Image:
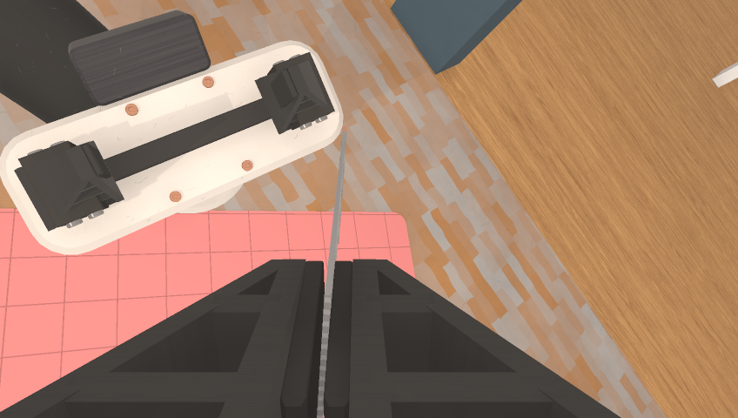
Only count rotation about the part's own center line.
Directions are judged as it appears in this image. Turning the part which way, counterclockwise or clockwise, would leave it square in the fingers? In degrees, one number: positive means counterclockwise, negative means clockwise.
5
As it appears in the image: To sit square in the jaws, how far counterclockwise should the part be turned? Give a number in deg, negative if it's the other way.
5
